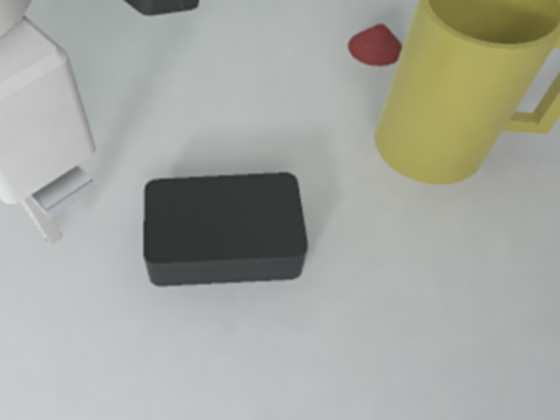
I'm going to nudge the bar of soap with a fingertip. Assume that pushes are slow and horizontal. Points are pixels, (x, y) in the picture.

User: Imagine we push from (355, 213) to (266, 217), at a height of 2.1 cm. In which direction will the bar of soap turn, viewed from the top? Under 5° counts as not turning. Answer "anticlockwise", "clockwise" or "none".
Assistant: none
